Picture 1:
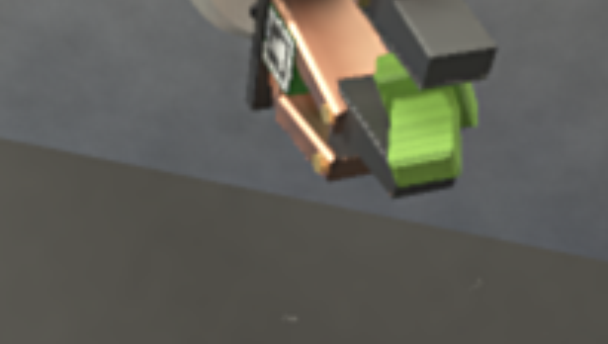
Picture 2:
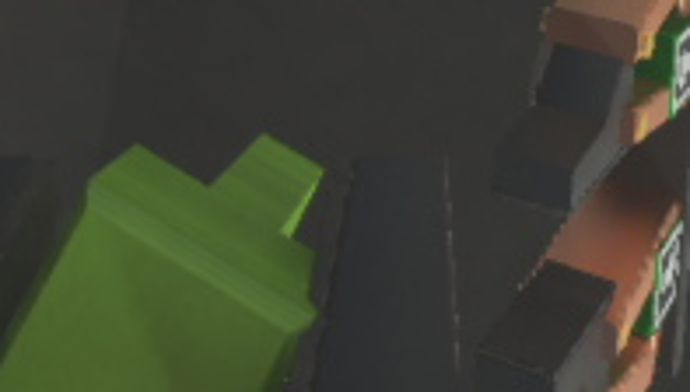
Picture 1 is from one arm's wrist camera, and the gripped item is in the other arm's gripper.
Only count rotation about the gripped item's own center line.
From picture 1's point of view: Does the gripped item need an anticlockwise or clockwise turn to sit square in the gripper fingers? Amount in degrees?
clockwise, 27°
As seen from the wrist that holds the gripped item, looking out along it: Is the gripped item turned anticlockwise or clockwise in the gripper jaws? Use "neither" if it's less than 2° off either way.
clockwise
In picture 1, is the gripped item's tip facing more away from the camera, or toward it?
toward
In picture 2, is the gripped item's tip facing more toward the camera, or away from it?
away
